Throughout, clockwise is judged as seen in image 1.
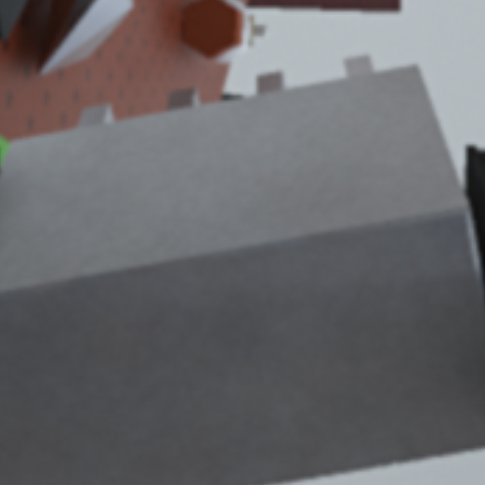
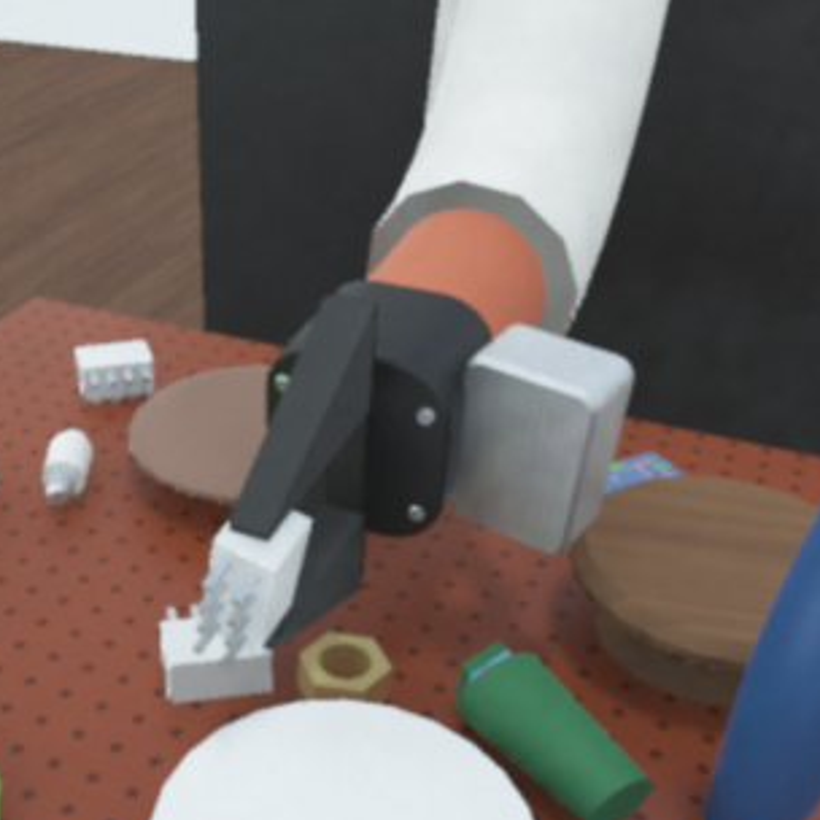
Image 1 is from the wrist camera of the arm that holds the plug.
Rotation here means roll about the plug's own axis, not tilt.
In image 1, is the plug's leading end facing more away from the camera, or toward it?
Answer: away
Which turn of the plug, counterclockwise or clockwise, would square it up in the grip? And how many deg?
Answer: 12 deg clockwise
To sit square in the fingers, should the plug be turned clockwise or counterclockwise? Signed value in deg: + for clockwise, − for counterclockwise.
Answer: 12
